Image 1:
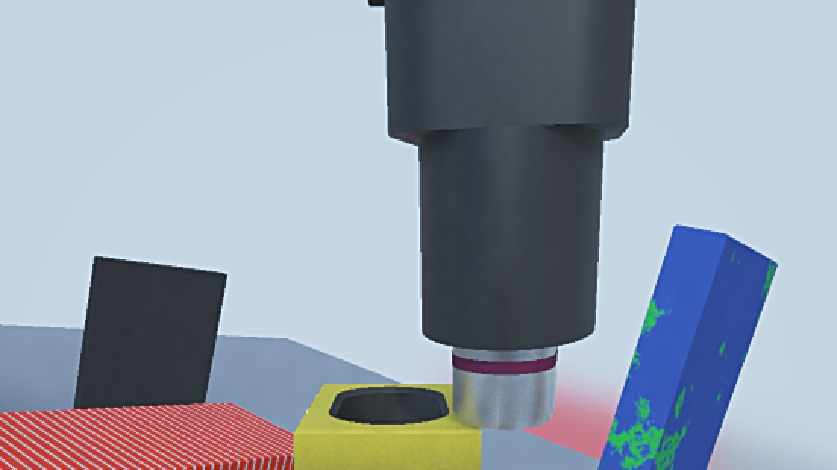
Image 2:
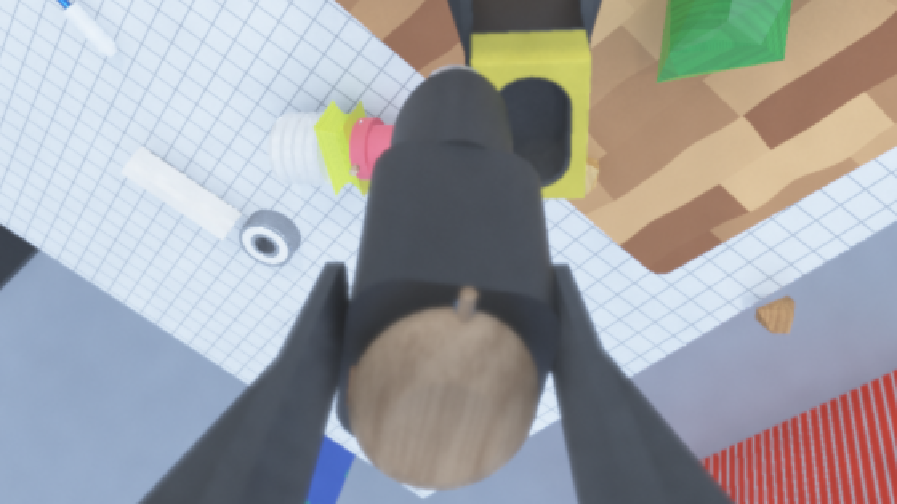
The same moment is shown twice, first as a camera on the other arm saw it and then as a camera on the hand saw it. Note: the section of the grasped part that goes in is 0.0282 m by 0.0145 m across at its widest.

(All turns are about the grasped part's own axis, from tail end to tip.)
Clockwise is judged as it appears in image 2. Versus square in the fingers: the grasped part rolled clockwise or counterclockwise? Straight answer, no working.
Clockwise
